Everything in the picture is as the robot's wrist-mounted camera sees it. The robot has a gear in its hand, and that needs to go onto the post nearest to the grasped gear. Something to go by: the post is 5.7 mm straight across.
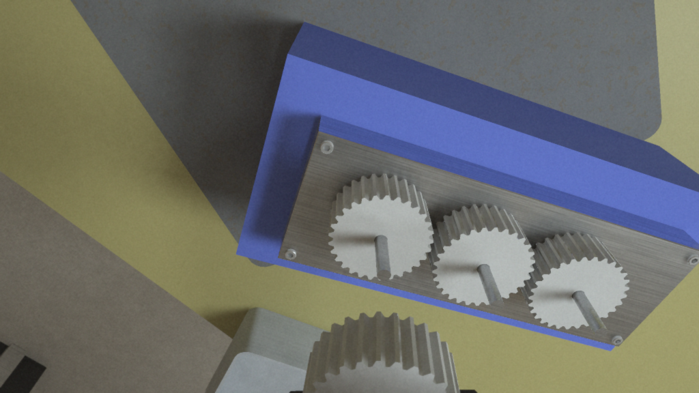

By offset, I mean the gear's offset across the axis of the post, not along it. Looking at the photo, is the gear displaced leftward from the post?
Yes
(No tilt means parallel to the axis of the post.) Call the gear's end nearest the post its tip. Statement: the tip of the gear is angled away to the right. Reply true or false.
true
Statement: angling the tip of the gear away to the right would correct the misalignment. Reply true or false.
false
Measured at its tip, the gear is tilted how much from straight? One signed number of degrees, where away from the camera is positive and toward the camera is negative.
+5°
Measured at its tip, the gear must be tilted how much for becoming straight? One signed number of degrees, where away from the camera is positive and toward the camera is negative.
-5°
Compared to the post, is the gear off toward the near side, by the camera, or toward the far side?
Toward the far side, 2.7 mm.
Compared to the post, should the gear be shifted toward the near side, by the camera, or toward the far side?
Toward the near side, 2.7 mm.
